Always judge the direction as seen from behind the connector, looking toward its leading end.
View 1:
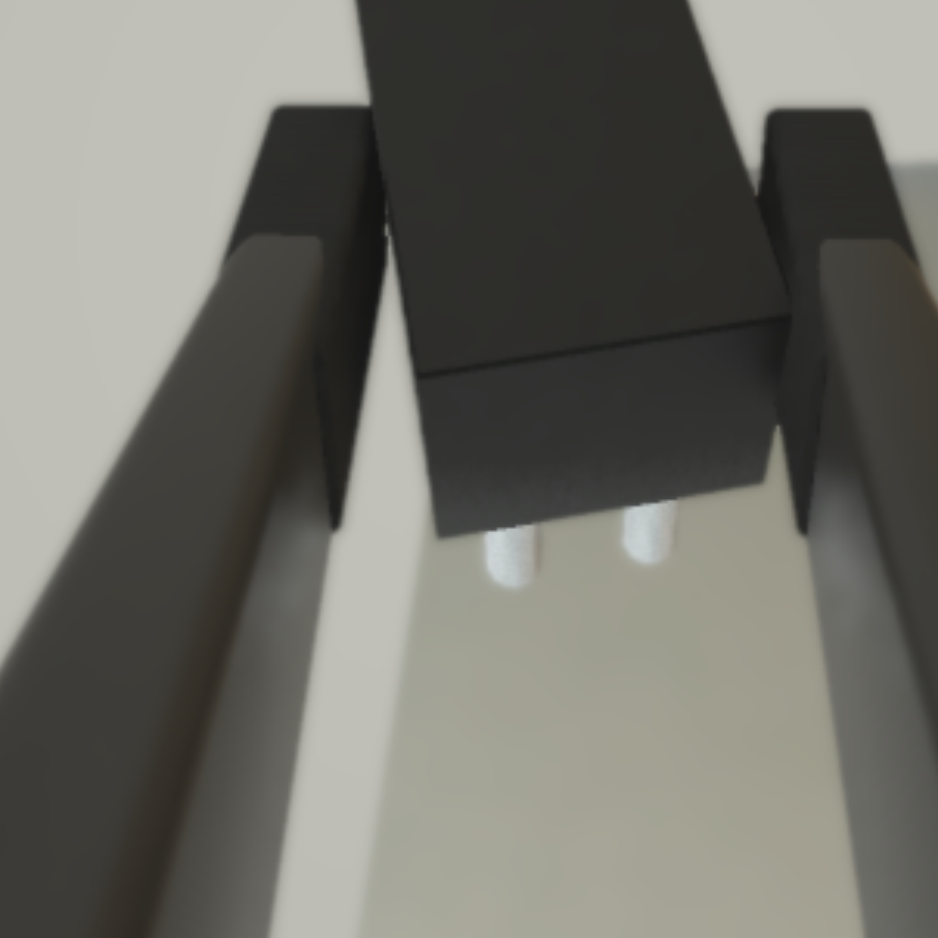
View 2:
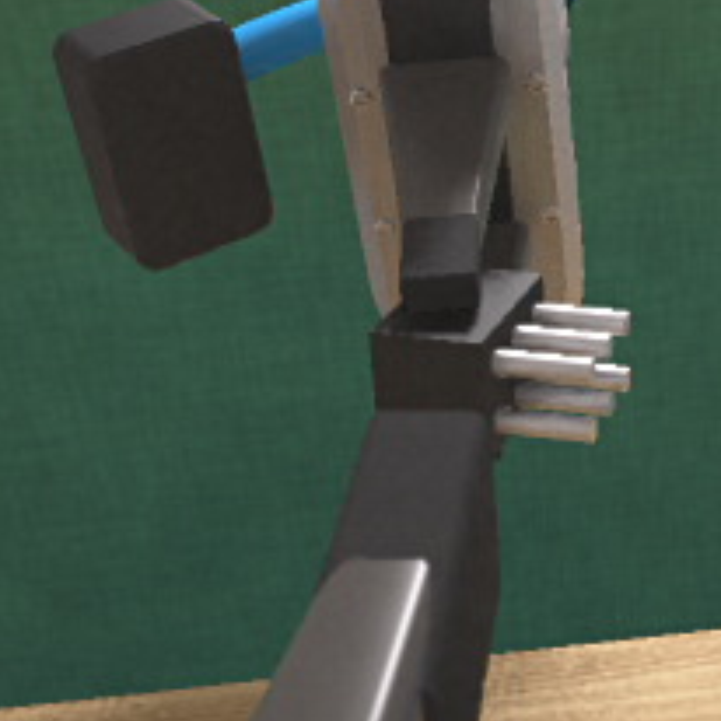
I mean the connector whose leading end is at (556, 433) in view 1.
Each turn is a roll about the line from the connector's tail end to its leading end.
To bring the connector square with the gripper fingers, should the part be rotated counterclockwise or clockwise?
Clockwise
